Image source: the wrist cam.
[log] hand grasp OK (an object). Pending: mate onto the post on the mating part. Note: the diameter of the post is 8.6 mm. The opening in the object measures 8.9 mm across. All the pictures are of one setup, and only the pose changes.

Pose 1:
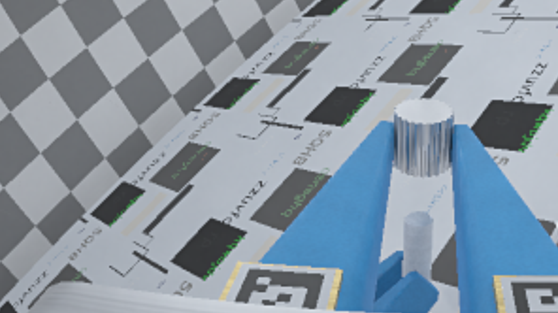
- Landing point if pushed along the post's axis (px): (420, 202)
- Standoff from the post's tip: 13.0 mm

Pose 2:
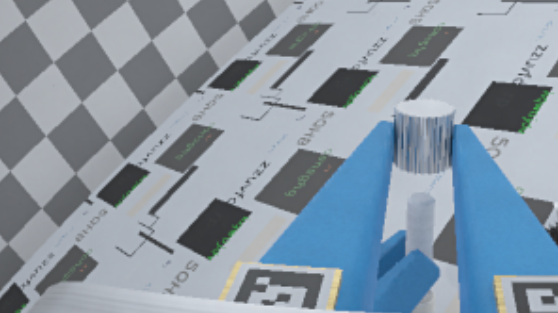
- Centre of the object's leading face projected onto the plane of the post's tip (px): (421, 196)
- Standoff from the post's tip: 11.3 mm

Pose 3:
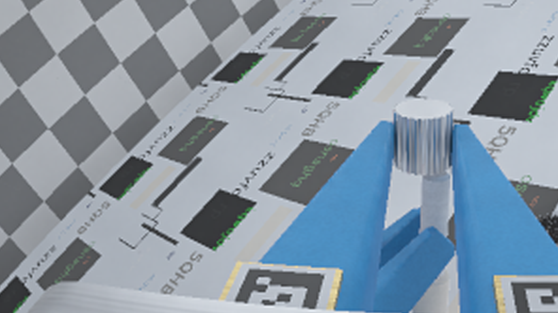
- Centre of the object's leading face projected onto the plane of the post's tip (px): (422, 172)
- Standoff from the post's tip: 3.1 mm

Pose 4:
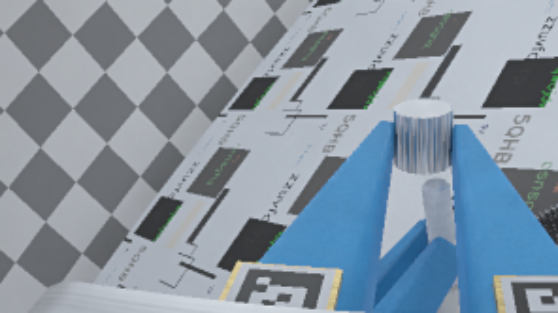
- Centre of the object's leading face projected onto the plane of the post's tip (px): (425, 180)
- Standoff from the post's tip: 5.8 mm
